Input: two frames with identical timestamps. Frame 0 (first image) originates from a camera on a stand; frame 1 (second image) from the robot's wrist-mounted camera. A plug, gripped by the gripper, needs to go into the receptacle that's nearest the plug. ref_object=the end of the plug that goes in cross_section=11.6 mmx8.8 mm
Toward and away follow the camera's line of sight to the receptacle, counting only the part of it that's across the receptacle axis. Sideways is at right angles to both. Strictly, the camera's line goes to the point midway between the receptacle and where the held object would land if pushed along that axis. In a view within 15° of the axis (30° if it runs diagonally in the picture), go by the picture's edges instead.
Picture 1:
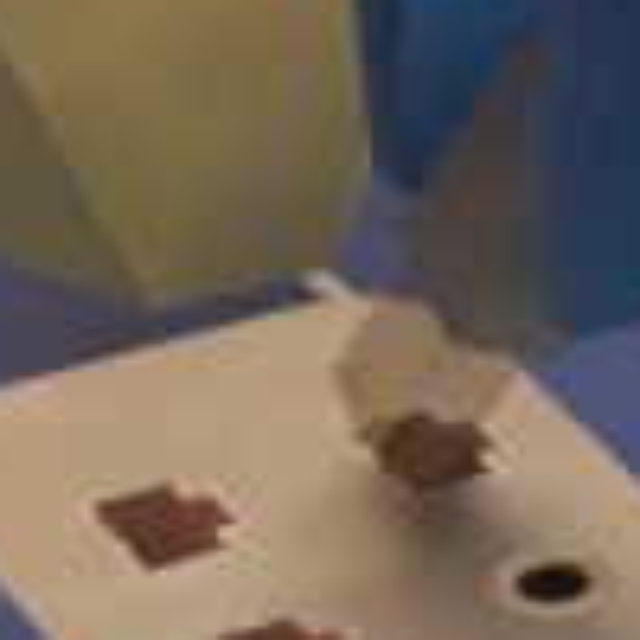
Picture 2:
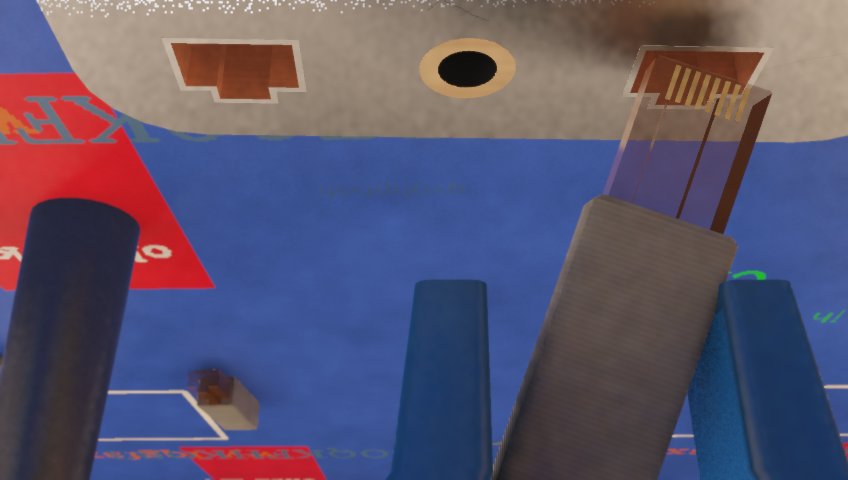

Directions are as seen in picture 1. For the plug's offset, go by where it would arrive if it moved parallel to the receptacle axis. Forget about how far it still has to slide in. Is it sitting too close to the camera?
Yes

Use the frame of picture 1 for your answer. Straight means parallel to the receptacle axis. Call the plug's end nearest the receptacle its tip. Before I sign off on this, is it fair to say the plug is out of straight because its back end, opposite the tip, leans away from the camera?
No

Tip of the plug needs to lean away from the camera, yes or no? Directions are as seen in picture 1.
No

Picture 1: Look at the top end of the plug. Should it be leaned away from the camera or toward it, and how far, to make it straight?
Away from the camera, 8 degrees

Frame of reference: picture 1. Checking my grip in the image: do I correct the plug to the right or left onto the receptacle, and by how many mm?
Right, 2.8 mm

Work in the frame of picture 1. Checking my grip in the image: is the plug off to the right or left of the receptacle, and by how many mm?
Left, 2.8 mm

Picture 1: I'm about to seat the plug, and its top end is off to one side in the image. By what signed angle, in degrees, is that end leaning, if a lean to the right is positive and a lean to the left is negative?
31°

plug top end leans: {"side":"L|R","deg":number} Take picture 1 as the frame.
{"side":"R","deg":31}
